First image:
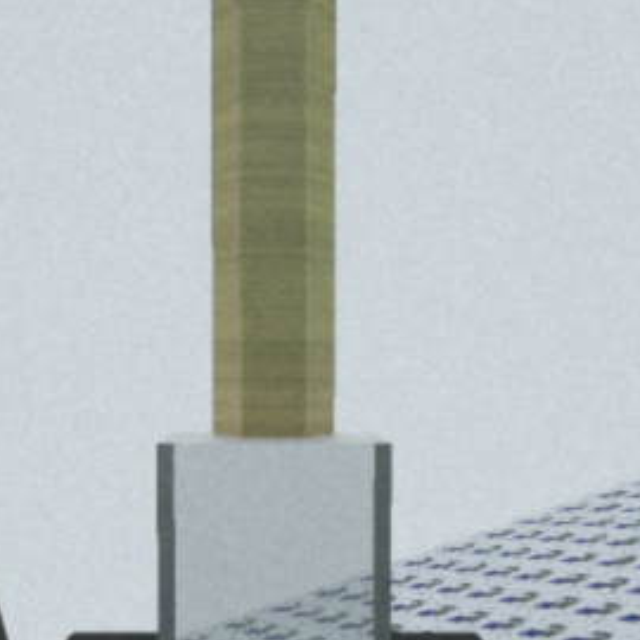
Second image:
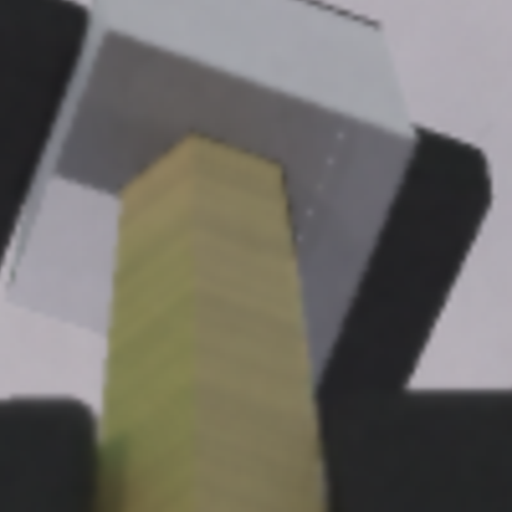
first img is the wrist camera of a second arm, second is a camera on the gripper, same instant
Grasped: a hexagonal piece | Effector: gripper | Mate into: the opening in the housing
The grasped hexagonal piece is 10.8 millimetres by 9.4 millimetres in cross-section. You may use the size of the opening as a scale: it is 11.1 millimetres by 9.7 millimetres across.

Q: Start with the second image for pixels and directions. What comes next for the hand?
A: It's lined up and straight, so slide it straight in.
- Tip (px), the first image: (273, 435)
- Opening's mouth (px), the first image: (274, 436)
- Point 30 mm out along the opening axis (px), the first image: (274, 91)
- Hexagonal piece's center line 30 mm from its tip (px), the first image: (273, 89)
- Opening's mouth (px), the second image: (209, 221)
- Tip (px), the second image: (208, 221)
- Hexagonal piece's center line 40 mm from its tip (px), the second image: (214, 491)
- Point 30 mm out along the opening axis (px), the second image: (213, 408)
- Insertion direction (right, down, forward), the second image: [0.02, -0.26, 0.97]
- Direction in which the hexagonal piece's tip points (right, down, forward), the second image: [0.02, -0.26, 0.97]
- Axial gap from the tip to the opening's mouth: 0 mm
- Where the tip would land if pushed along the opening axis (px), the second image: (208, 220)
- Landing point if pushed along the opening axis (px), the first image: (273, 436)
